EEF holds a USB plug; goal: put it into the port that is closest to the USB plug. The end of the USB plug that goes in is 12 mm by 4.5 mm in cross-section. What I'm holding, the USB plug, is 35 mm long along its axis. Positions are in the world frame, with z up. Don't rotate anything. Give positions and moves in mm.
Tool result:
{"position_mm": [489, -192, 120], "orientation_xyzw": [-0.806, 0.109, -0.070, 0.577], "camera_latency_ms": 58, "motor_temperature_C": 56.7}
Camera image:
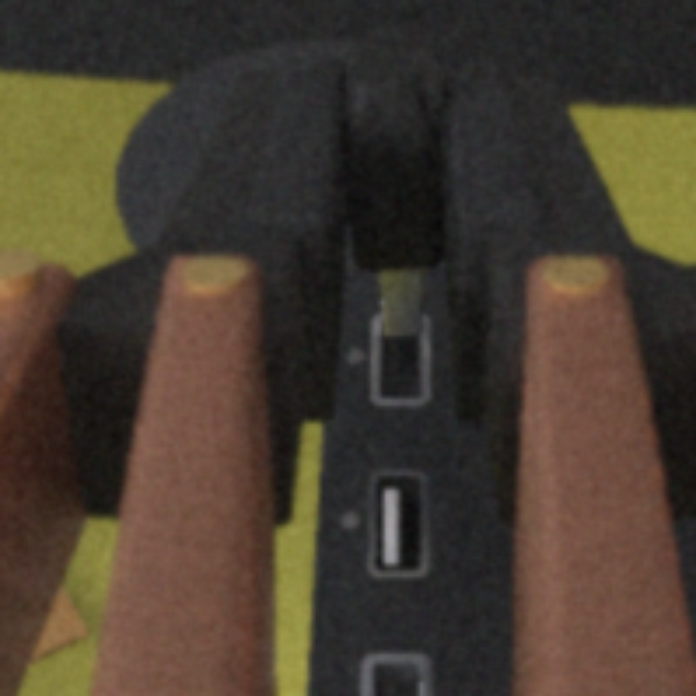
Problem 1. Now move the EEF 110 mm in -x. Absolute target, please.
[379, -192, 120]
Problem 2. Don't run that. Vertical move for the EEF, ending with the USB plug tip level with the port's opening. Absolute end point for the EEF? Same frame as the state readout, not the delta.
[489, -192, 110]
